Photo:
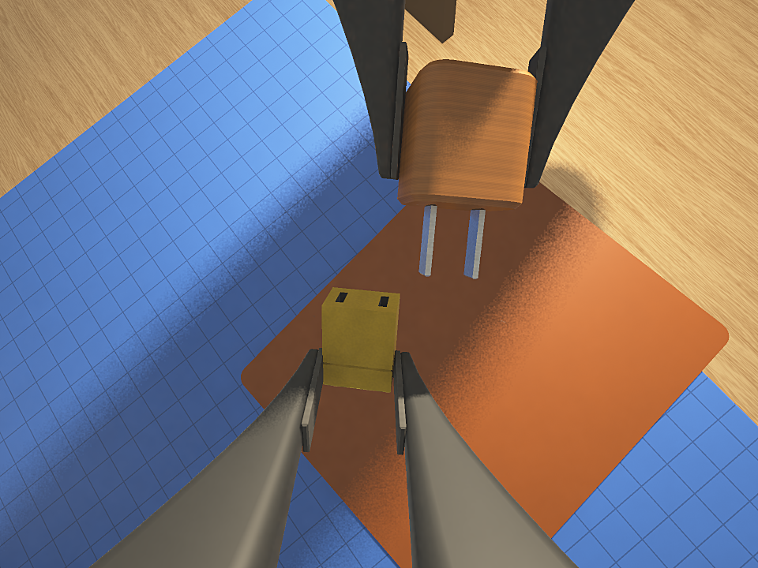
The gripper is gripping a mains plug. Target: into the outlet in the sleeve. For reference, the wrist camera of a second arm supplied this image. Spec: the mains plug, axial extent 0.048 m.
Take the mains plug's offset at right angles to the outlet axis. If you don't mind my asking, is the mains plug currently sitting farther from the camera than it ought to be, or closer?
closer

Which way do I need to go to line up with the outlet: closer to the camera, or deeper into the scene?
Deeper into the scene.

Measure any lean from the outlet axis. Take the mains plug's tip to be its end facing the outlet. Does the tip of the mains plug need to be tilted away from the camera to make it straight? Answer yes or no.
yes

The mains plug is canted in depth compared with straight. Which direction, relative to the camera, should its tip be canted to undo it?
Away from the camera

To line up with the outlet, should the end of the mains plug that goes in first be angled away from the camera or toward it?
away

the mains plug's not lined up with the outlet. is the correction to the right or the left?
to the left

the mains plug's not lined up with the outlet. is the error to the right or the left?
to the right

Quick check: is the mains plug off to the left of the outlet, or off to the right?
It's off to the right.
